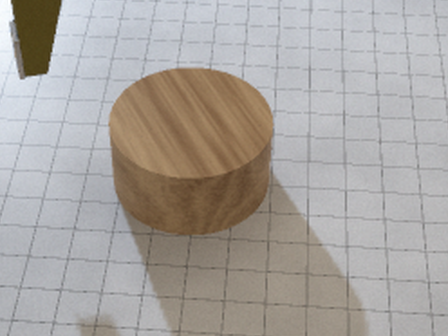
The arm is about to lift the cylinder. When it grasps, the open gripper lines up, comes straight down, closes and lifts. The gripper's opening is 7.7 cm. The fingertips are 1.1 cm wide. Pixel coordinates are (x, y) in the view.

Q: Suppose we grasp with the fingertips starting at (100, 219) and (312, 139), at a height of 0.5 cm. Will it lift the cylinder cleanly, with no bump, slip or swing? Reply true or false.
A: true
